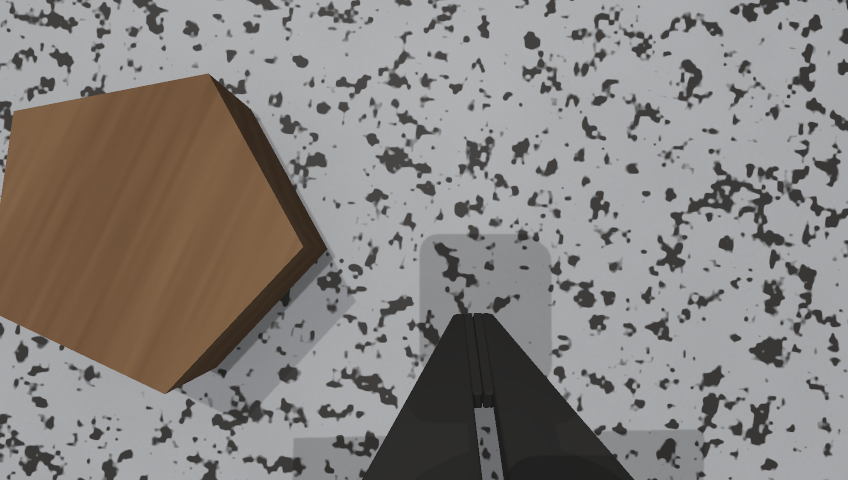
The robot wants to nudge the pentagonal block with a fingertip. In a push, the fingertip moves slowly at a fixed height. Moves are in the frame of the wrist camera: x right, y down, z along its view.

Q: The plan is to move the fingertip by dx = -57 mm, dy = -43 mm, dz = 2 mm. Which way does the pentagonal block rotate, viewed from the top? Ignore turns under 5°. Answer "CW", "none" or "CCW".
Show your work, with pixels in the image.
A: The push goes from [472, 319] to [223, 129].
In the image, it goes mostly left.
The center of mass is at [166, 229]. Projected to the push's height, it's at [153, 228].
The push's line passes above the center of mass.
Pushing left, above the center of mass, turns it counterclockwise.
Answer: CCW

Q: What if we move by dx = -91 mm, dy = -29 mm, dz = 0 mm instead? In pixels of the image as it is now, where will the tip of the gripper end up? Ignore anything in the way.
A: [71, 189]

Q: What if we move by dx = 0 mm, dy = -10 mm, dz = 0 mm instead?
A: [472, 275]

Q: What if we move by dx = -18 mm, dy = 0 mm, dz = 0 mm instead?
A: [392, 318]
